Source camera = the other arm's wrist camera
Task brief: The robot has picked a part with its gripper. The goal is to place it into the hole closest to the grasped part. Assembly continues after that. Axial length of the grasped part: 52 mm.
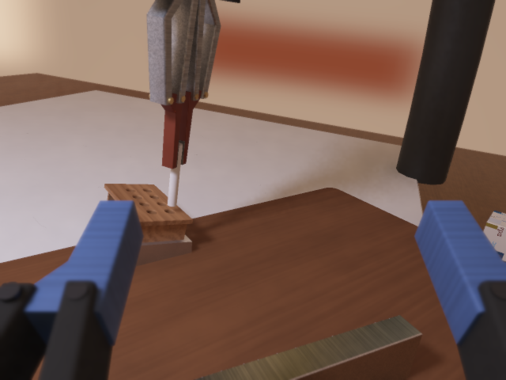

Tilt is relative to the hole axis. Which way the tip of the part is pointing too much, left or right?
It points too much to the right.

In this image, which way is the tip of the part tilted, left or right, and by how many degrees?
Right, 5 degrees

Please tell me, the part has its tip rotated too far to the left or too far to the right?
Too far to the right.
